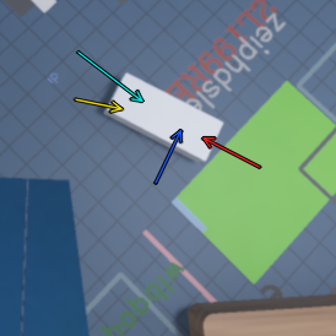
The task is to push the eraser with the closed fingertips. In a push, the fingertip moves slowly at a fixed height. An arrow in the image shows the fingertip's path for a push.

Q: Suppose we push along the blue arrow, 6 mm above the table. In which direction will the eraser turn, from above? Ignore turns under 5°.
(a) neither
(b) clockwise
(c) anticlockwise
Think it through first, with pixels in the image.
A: The push goes from [155, 183] to [180, 130].
In the image, it goes mostly up.
The center of mass is at [162, 117].
The push's line passes right of the center of mass.
Pushing up, right of the center of mass, turns it counterclockwise.
Answer: c
